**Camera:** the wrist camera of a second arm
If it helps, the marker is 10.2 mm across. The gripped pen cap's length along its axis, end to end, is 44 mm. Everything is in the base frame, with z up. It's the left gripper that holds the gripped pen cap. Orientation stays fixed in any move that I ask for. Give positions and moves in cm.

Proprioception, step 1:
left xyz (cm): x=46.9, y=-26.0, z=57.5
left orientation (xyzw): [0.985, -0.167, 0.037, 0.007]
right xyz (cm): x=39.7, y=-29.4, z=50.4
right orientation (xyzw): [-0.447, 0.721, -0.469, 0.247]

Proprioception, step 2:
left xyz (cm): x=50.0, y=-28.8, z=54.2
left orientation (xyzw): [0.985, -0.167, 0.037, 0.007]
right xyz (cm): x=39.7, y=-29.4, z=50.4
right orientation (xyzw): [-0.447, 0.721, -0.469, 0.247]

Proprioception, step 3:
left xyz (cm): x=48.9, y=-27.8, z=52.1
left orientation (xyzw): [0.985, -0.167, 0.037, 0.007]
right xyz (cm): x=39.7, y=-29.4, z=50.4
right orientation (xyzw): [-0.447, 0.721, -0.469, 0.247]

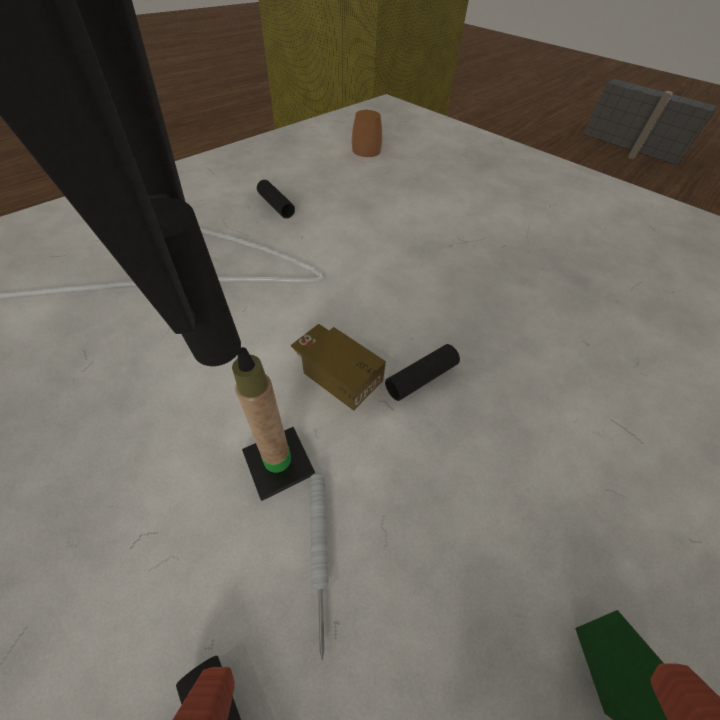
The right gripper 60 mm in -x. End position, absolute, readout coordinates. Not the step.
x=33.7, y=-29.4, z=50.4

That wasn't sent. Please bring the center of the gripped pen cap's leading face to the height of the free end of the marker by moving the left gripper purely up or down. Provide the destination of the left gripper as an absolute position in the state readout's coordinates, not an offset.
x=48.9, y=-27.8, z=51.9

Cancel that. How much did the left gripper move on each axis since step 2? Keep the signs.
x=-1.1, y=1.0, z=-2.1
